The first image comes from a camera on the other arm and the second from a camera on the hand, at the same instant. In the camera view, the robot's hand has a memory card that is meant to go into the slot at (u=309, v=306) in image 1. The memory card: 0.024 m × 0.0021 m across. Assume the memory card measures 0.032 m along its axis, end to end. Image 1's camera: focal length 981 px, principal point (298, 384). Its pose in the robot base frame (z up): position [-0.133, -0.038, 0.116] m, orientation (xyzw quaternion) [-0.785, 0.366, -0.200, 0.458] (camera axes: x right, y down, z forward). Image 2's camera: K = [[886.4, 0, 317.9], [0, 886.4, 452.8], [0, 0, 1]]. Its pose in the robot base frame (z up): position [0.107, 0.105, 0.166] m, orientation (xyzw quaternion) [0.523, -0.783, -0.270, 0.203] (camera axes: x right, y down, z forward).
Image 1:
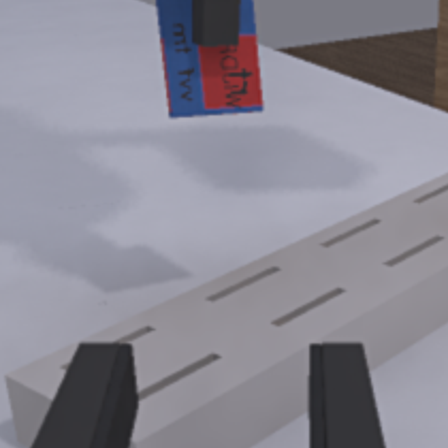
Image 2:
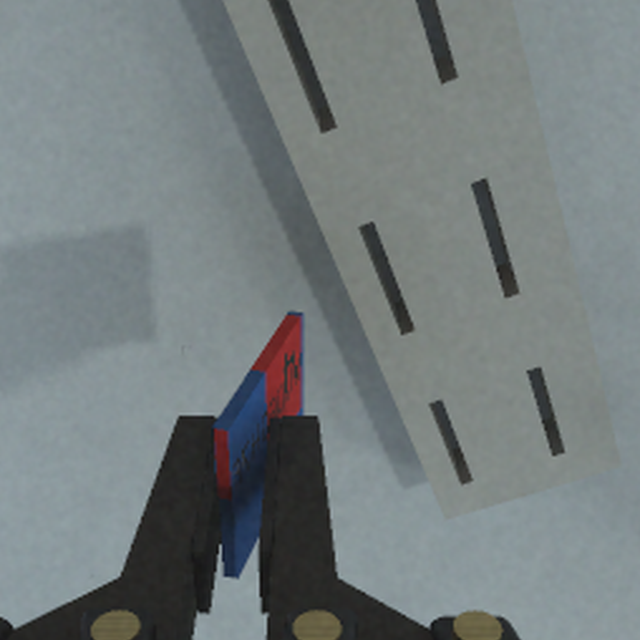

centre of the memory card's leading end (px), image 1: (217, 114)
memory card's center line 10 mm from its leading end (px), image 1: (212, 72)
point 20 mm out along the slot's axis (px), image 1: (308, 225)
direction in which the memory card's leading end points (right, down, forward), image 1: [0.09, 0.97, 0.22]
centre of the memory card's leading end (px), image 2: (296, 382)
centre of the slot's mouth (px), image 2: (496, 241)
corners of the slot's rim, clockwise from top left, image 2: (470, 183), (486, 177), (520, 293), (505, 298)
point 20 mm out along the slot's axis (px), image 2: (519, 295)
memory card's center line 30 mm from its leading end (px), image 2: (231, 498)
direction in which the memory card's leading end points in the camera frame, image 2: [0.26, -0.56, 0.79]
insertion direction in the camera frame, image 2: [-0.04, -0.63, 0.77]
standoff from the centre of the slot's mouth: 37.1 mm
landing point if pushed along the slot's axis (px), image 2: (293, 267)
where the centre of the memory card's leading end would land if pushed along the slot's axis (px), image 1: (226, 256)
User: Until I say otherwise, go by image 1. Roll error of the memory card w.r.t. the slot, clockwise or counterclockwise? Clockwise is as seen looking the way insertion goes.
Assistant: clockwise
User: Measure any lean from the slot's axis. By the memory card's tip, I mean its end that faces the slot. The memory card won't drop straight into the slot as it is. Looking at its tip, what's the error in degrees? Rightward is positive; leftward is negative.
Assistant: +3°
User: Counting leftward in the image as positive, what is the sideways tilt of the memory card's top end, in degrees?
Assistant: 3°
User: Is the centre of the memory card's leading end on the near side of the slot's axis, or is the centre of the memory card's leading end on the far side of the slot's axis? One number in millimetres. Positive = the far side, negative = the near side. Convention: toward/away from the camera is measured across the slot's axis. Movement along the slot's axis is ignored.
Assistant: +31.9
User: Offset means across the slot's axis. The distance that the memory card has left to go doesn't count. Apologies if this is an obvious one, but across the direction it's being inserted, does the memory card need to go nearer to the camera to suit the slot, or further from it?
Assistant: nearer
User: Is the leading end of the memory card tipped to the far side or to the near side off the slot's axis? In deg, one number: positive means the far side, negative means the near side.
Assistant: -17
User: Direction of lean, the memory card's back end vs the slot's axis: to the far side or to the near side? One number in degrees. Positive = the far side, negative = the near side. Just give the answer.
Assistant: +17
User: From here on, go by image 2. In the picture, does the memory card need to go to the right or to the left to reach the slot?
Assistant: It needs to go to the right.
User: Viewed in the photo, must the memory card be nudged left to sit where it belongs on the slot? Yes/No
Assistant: No
